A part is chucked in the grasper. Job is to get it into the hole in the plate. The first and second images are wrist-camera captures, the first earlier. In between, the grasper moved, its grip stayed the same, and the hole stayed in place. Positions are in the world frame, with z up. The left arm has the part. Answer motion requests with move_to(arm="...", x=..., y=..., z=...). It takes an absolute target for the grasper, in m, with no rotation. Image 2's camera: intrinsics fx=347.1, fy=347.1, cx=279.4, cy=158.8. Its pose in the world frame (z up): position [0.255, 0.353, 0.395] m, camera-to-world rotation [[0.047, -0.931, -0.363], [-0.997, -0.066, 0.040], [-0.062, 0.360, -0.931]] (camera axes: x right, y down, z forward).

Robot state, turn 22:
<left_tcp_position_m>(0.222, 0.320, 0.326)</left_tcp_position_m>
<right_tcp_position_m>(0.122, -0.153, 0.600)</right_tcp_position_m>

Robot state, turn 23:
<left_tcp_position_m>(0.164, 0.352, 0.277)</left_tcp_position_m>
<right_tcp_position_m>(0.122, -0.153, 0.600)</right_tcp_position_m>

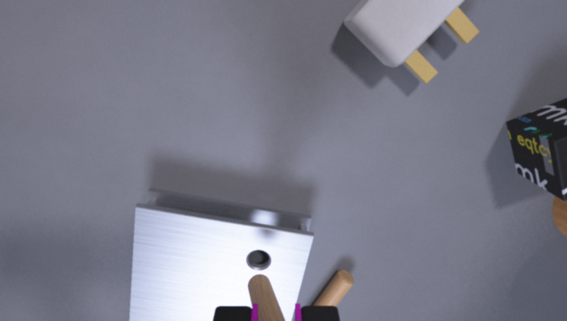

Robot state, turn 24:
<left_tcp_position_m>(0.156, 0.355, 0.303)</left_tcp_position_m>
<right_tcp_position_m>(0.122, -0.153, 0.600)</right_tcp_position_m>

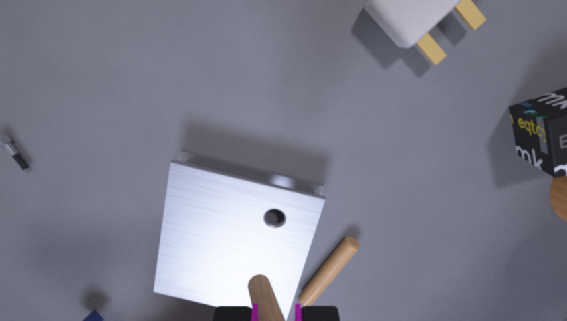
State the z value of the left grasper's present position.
0.303
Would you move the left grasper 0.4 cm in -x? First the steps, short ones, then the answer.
Now at (0.156, 0.355, 0.303)
Move by (-0.004, 0.000, 0.000)
x: 0.156 - 0.004 = 0.152
y: 0.355 + 0.000 = 0.355
z: 0.303 + 0.000 = 0.303
Answer: move_to(arm="left", x=0.152, y=0.355, z=0.303)
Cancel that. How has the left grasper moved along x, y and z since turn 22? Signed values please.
(-0.066, 0.035, -0.023)
